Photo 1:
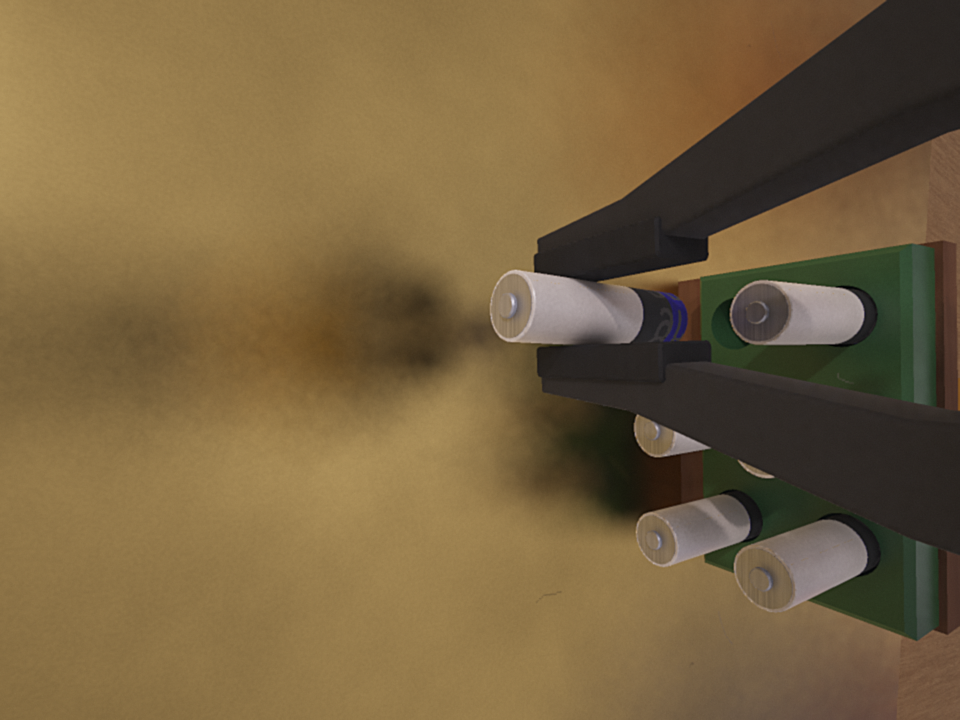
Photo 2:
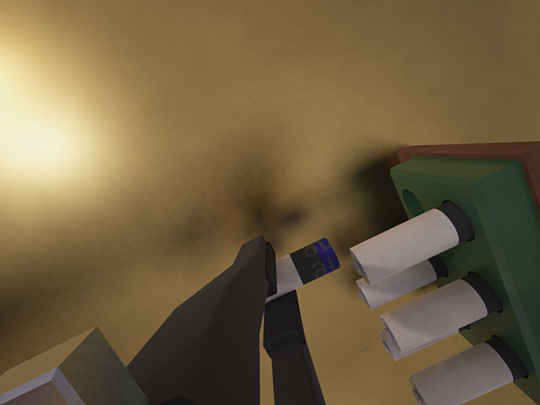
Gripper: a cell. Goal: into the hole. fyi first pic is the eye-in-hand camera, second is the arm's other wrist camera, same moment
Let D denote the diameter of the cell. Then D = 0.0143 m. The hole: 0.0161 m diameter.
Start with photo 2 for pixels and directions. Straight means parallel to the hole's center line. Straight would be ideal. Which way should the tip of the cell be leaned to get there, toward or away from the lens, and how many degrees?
Toward the lens, 5°
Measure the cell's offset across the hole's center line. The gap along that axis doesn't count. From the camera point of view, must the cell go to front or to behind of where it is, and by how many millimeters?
To behind, 6.8 mm
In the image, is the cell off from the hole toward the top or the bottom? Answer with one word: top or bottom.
bottom
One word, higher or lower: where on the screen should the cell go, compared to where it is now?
higher
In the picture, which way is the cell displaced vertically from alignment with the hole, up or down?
Down
